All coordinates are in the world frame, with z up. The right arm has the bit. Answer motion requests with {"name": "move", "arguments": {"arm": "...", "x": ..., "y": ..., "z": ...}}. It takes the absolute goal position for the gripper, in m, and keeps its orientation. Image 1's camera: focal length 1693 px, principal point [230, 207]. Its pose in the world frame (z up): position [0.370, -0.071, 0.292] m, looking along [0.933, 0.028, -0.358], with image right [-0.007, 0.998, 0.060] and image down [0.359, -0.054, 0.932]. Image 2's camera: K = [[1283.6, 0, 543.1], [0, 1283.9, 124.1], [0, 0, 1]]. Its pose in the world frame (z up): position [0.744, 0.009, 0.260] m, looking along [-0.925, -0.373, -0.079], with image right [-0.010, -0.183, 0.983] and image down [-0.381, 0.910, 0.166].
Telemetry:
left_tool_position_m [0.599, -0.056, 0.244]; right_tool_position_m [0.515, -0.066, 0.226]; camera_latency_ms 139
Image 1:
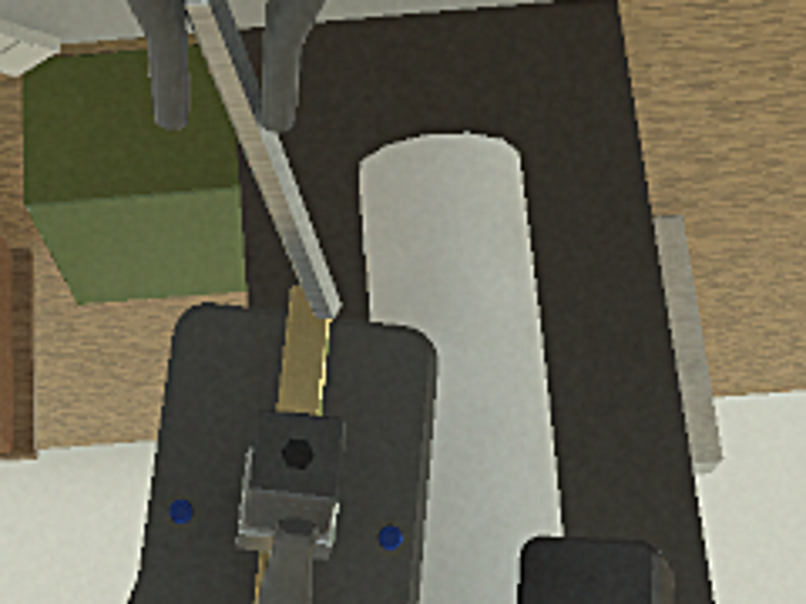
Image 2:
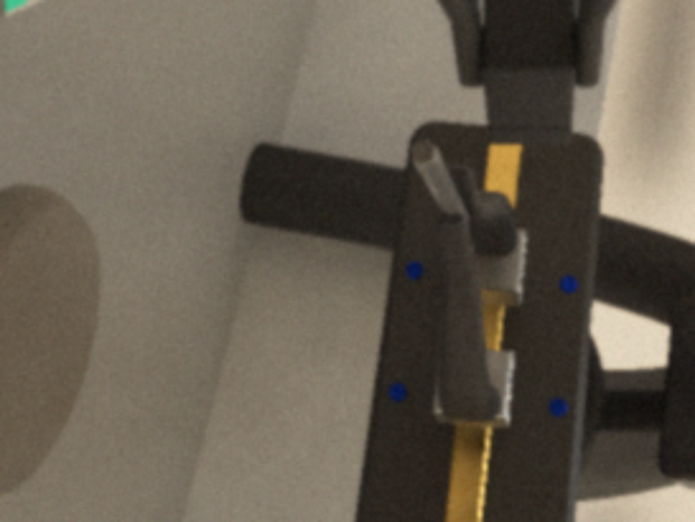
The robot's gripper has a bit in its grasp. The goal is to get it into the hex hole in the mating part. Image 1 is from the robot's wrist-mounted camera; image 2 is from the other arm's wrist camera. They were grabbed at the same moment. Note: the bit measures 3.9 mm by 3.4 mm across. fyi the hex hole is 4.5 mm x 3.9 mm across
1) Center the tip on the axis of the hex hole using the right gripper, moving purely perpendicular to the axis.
{"name": "move", "arguments": {"arm": "right", "x": 0.515, "y": -0.070, "z": 0.241}}

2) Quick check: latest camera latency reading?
139 ms
